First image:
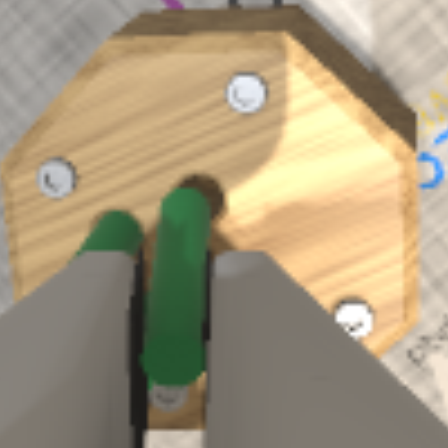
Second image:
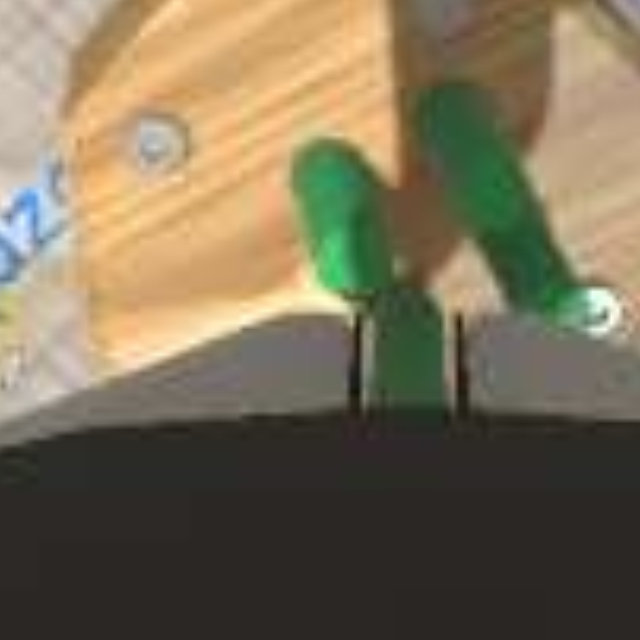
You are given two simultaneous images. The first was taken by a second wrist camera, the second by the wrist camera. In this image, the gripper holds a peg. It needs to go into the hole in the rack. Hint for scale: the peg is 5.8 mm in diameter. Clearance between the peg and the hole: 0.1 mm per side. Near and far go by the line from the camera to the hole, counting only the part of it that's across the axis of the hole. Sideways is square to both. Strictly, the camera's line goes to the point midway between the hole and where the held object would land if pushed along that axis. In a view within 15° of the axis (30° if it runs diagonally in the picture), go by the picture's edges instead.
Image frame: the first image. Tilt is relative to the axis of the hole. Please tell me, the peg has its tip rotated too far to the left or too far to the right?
Too far to the left.
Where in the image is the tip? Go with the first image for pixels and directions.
(184, 211)
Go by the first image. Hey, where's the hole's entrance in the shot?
(198, 201)
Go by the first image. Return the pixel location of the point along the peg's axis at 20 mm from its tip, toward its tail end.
(178, 290)
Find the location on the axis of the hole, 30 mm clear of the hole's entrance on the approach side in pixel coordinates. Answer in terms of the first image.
(153, 288)
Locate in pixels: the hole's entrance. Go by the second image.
(391, 288)
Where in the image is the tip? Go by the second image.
(408, 324)
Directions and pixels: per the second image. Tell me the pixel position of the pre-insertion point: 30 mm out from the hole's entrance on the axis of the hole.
(442, 455)
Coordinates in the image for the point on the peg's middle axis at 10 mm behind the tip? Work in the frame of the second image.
(408, 363)
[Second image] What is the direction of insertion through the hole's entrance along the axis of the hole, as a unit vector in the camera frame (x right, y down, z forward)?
[-0.12, -0.31, 0.94]
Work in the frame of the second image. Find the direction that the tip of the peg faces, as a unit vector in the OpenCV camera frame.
[0.00, -0.21, 0.98]
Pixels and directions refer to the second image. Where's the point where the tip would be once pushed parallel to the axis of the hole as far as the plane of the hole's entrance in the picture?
(399, 294)
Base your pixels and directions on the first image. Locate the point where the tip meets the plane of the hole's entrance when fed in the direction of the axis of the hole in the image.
(192, 196)
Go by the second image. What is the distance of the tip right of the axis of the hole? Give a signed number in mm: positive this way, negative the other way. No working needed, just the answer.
0.5
